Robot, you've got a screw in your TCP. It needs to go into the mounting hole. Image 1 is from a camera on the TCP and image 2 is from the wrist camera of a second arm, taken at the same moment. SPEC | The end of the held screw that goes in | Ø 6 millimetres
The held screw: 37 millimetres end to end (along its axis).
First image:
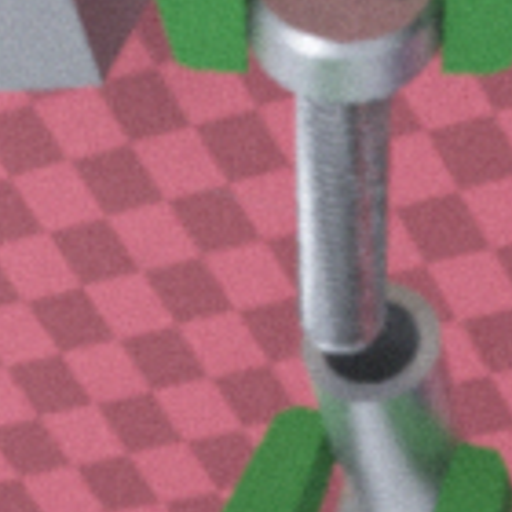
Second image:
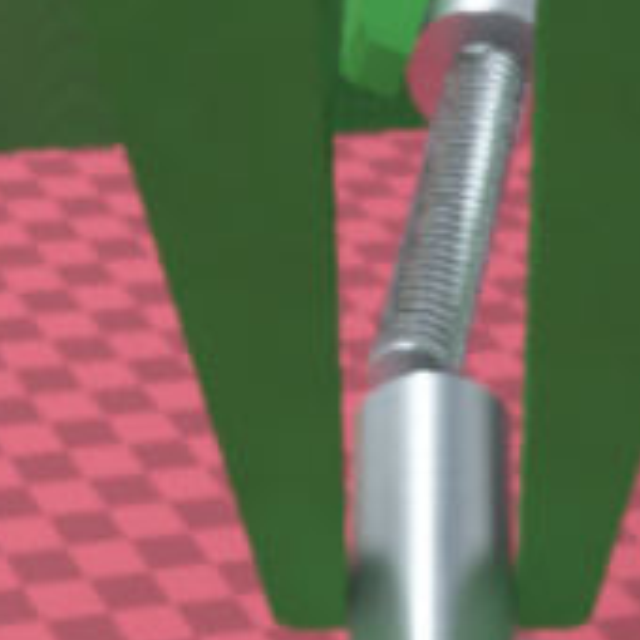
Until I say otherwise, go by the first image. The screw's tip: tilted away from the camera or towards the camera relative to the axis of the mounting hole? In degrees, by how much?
3° away

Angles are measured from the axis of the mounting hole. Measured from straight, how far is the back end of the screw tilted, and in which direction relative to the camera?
3°, toward the camera

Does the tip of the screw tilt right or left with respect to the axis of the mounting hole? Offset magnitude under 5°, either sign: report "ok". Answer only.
left

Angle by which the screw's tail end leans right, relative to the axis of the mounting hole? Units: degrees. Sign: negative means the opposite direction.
9

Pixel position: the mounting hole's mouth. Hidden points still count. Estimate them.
(370, 341)

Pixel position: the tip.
(342, 317)

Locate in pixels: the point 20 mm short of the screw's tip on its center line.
(343, 146)

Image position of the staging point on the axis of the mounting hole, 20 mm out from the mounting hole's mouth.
(322, 176)

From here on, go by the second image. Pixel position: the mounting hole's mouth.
(432, 431)

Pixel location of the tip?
(411, 382)

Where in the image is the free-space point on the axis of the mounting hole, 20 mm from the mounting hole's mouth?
(432, 214)

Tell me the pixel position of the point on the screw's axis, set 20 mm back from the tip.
(461, 186)

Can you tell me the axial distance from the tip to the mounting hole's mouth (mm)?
3.6

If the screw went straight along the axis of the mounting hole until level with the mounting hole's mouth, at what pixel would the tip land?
(411, 423)

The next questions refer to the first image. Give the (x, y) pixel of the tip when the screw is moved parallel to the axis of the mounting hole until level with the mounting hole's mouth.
(350, 345)
